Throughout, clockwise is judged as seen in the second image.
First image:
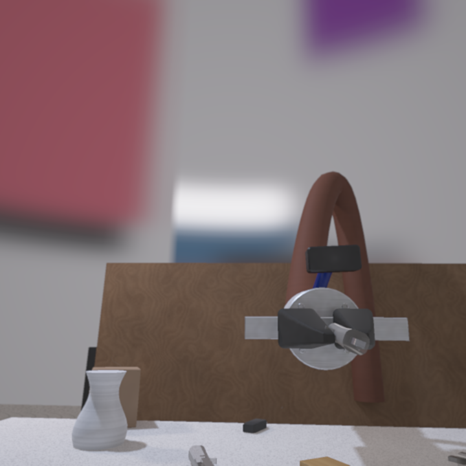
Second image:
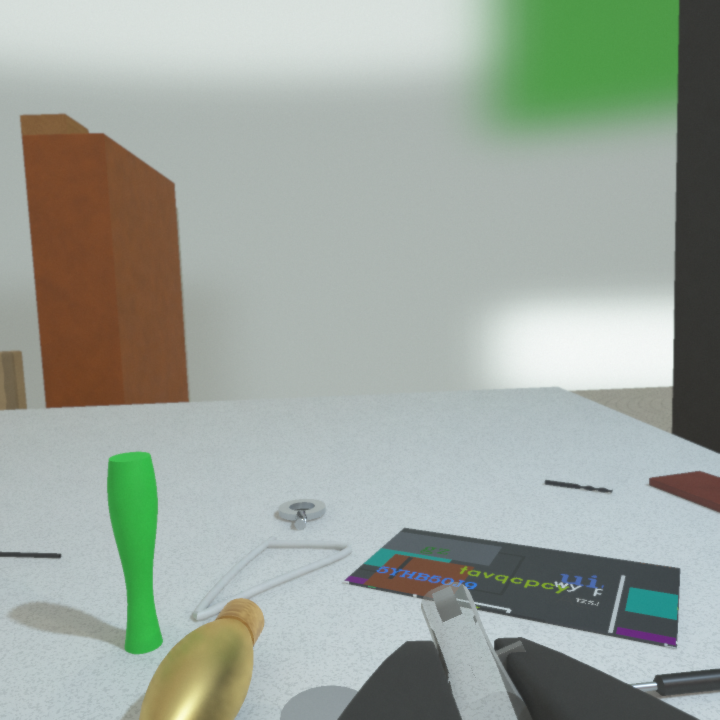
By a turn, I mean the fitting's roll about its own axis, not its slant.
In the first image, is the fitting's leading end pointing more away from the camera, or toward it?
Toward

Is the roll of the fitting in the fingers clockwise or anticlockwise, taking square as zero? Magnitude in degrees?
22° anticlockwise
